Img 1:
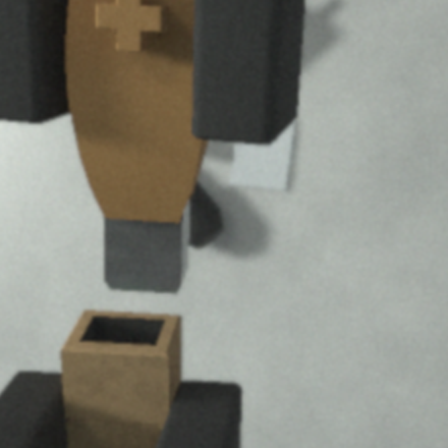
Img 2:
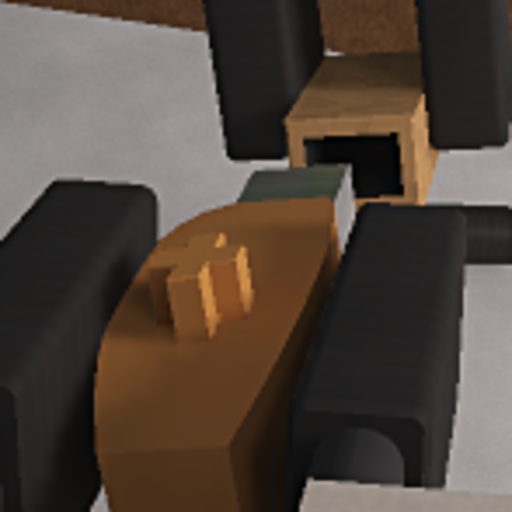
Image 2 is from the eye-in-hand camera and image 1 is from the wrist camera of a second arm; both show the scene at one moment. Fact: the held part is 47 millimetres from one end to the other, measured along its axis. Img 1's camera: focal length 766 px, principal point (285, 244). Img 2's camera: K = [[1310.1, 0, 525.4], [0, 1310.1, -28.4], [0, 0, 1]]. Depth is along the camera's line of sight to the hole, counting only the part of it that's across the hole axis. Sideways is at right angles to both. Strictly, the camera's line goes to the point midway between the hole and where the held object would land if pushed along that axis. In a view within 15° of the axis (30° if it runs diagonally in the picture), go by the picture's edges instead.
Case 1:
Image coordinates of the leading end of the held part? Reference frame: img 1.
(147, 283)

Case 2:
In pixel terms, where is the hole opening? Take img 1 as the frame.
(123, 330)

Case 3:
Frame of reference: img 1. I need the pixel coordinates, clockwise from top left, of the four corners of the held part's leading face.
(120, 273), (182, 277), (176, 294), (110, 290)

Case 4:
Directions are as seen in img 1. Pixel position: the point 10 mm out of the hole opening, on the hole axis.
(120, 264)

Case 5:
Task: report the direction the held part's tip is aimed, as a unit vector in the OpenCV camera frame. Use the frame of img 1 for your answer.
[-0.06, 0.94, 0.32]

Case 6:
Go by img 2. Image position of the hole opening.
(353, 167)

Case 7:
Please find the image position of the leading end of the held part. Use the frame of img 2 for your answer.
(308, 192)

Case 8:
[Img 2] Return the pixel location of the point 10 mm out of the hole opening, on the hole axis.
(338, 202)

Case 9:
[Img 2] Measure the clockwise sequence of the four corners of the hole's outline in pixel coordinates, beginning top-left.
(302, 137), (398, 132), (404, 196), (309, 201)

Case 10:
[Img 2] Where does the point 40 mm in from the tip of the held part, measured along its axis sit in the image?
(200, 437)

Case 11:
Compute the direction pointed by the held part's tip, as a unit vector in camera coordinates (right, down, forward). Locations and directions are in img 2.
[0.04, -0.29, 0.96]

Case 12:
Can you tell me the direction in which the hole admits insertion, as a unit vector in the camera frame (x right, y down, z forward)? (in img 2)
[0.03, -0.21, 0.98]

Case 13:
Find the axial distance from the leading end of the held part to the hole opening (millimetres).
7 mm

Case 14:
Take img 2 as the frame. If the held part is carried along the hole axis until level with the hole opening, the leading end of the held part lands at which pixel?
(321, 167)

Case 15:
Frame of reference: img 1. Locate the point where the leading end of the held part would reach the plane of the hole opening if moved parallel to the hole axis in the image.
(149, 332)

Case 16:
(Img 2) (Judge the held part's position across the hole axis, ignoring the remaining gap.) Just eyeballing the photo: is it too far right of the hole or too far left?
It's too far left.

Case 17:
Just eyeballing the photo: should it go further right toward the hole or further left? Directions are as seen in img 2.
It should go further right.

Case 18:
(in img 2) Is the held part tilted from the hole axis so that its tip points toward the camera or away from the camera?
Toward

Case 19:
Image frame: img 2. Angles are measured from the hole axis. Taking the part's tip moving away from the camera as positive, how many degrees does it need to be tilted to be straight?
5°

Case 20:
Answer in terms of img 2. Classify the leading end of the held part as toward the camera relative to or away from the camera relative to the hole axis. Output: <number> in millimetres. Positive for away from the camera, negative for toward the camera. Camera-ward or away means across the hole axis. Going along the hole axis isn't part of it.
2

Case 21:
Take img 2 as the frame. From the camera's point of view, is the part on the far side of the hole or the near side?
The far side

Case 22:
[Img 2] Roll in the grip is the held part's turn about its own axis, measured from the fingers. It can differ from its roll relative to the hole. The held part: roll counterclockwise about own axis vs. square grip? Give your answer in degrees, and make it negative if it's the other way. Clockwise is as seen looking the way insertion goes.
9
